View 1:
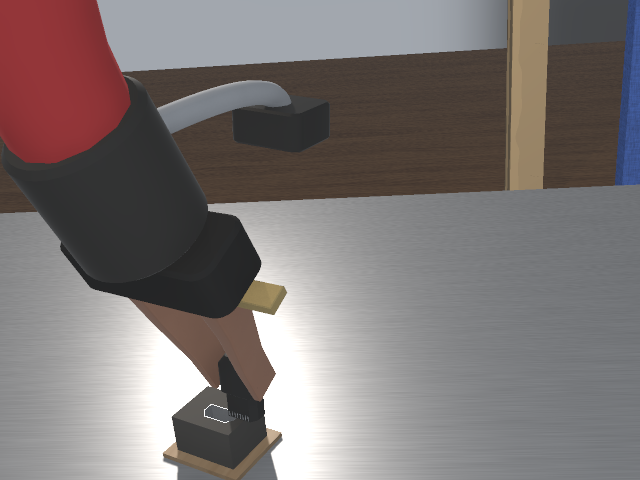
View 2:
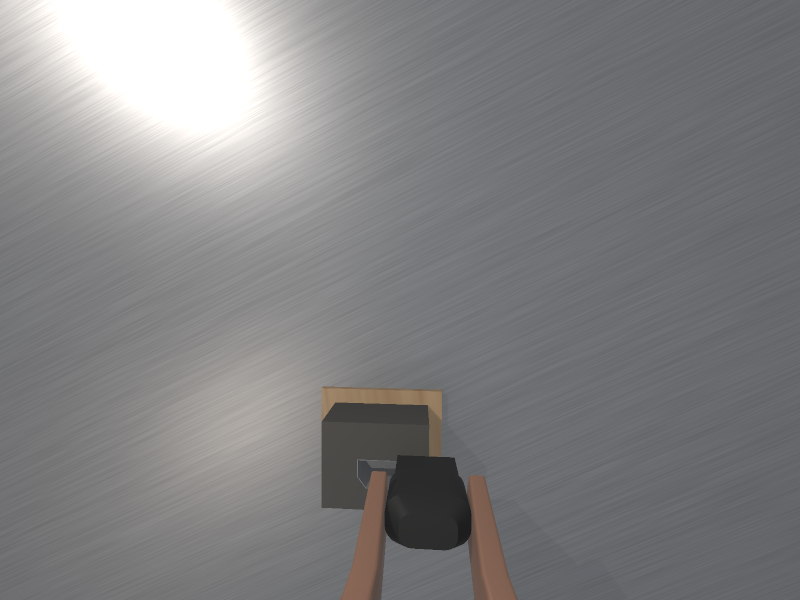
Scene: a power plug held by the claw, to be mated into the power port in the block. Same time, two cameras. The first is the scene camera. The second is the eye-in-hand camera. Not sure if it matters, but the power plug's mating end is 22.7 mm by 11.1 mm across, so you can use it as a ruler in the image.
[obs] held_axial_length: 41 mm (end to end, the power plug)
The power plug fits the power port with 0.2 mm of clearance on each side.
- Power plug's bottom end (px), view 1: [244, 414]
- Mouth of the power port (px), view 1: [220, 414]
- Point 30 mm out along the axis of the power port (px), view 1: [213, 372]
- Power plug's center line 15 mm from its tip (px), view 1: [242, 393]
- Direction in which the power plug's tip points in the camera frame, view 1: [0.05, 0.93, 0.36]
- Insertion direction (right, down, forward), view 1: [0.08, 0.91, 0.40]
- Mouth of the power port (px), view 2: [385, 474]
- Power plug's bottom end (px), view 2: [425, 469]
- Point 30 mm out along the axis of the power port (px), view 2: [377, 520]
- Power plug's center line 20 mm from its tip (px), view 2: [426, 495]
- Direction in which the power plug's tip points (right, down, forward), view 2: [0.07, 0.01, 1.00]
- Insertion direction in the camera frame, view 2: [0.07, -0.04, 1.00]
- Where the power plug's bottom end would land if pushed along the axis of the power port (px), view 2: [425, 467]
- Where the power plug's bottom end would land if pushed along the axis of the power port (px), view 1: [245, 417]
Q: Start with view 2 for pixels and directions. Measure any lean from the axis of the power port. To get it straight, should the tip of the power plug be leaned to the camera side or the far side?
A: Lean it 3.0° to the camera side.
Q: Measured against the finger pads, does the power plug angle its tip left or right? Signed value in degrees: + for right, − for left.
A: +0.2
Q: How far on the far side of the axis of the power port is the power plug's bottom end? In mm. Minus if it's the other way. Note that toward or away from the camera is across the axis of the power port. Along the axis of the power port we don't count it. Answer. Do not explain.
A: -4.7
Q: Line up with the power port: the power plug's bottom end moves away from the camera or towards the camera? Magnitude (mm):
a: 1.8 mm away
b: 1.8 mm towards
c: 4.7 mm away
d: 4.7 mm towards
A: c
